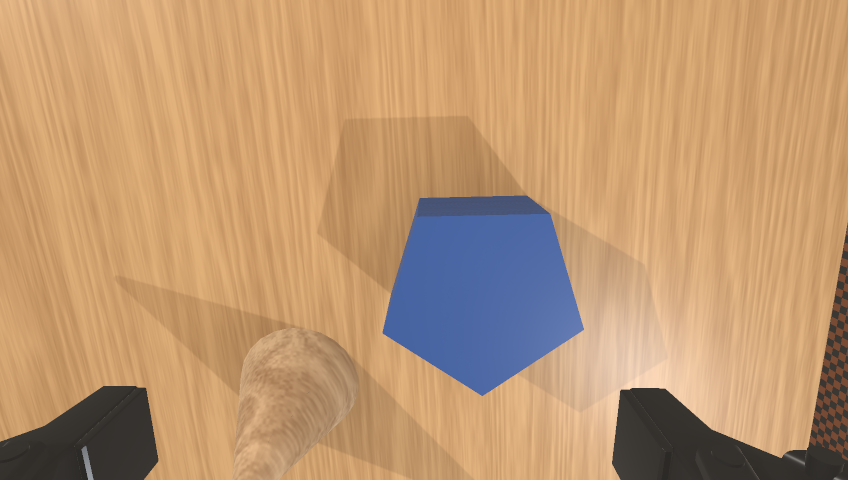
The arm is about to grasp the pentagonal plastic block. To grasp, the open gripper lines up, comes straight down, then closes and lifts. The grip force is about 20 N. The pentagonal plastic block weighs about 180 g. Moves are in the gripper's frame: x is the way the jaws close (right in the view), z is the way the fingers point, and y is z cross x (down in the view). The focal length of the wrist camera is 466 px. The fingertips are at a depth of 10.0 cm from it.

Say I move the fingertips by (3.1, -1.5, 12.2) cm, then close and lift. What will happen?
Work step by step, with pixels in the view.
Open fingertips: (368, 228) and (584, 228)
Their height above the table: 1.3 cm
Way in: clear.
The fingers overlap it by 3.2 cm from their tips.
Width at the pads: 6.4 cm
Once gripped, the pads press on it about 20° from head-on.
Weight: about 180 g
Center of mass: (477, 282), 2.2 cm horizontally from the middle of where it's gripped
The pads can hold that.
Answer: It's held firmly, and lifts cleanly.
